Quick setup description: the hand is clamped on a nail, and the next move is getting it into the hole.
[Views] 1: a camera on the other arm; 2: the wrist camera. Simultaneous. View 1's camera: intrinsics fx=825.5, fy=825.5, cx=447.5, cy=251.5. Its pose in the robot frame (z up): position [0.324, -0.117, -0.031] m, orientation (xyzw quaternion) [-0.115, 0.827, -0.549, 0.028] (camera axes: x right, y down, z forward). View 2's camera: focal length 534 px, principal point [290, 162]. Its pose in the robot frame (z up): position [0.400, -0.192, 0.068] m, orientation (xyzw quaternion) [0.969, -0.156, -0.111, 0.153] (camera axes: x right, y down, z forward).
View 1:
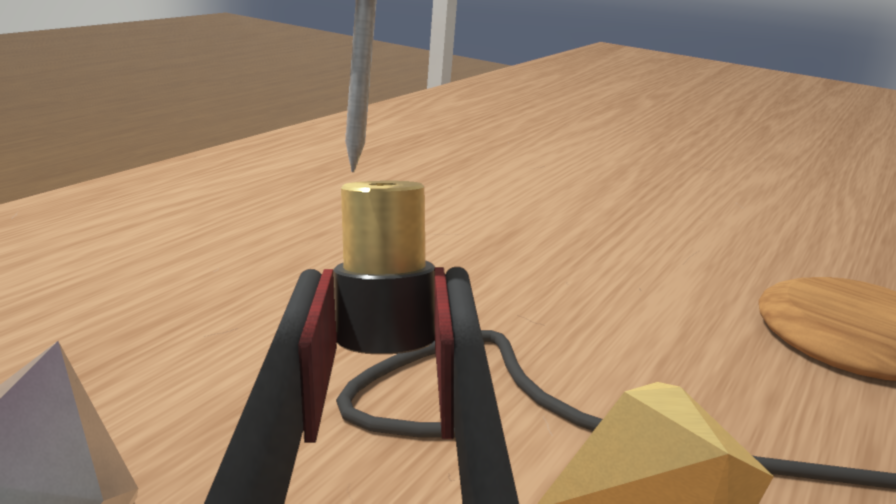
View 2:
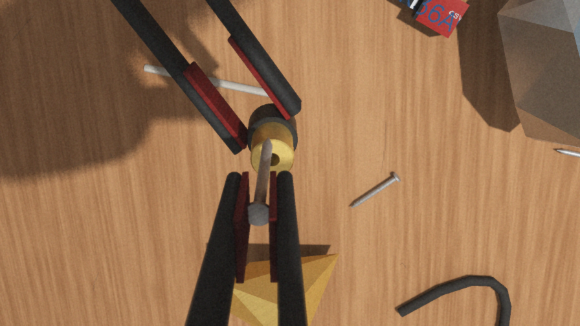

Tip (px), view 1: [352, 172]
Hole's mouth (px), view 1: [382, 184]
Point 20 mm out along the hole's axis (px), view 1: [379, 45]
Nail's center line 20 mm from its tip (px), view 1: [364, 25]
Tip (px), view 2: [268, 137]
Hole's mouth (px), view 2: [272, 159]
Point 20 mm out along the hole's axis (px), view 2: [272, 196]
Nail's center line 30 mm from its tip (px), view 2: [259, 205]
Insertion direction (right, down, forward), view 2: [-0.03, -0.47, 0.88]
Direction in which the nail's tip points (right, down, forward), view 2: [0.04, -0.54, 0.84]
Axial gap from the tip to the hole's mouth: 2.4 mm
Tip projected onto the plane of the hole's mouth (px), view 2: [268, 134]
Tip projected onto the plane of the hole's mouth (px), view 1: [353, 189]

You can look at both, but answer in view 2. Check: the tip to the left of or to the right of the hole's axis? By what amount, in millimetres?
Left, 1.1 mm

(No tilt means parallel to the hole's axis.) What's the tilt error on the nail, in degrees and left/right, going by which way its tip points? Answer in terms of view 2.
3° right

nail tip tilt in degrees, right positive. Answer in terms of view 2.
3

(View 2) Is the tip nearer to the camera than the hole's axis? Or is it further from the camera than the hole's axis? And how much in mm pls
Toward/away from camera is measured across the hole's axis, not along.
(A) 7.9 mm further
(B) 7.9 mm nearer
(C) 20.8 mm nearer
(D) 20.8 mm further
B

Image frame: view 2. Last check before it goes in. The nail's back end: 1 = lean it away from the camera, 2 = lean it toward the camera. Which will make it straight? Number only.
2

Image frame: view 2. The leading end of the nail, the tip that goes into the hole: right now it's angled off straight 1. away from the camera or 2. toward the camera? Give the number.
2
